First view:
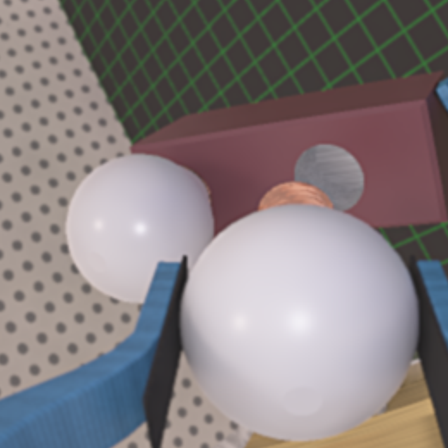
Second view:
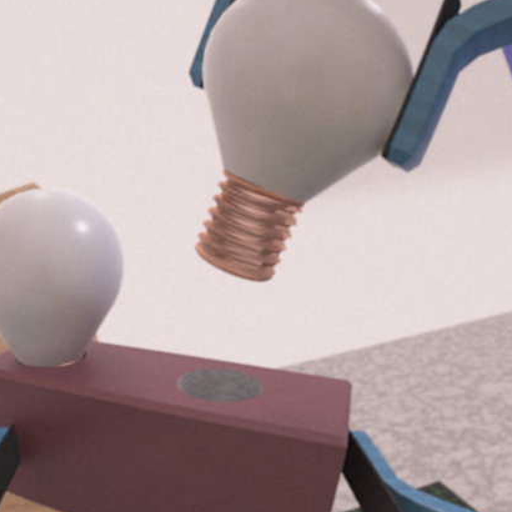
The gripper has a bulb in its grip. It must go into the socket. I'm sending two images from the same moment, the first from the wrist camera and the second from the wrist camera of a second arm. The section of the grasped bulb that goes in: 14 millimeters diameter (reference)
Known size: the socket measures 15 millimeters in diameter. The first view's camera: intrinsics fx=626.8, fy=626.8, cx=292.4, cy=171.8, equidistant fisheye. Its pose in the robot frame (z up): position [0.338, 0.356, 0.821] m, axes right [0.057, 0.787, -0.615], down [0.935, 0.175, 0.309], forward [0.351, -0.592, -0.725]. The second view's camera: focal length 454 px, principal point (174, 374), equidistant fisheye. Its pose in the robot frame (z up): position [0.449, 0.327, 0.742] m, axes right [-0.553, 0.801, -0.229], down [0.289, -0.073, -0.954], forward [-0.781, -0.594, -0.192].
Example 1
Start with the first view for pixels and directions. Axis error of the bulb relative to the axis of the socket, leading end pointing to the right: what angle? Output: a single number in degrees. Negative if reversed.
-21
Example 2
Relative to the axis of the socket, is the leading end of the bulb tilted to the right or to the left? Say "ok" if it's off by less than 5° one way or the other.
left
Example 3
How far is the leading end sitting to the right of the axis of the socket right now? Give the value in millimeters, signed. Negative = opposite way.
0.5
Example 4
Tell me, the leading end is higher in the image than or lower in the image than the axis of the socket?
higher
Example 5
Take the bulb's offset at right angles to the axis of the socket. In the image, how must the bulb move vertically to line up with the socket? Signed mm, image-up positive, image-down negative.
-1.1 mm
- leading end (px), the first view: (295, 216)
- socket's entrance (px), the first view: (328, 179)
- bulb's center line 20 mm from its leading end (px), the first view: (297, 275)
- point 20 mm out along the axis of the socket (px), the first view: (294, 219)
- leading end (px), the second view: (233, 262)
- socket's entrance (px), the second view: (220, 384)
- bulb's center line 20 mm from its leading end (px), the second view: (280, 147)
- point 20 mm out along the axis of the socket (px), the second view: (226, 268)
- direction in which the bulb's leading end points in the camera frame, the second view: [-0.31, 0.79, 0.53]
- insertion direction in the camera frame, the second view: [-0.02, 0.93, 0.36]
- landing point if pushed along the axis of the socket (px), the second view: (226, 382)
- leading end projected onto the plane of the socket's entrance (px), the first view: (331, 174)
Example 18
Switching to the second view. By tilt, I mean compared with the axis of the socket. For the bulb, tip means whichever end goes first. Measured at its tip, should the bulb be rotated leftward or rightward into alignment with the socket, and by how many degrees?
Rightward, 18°
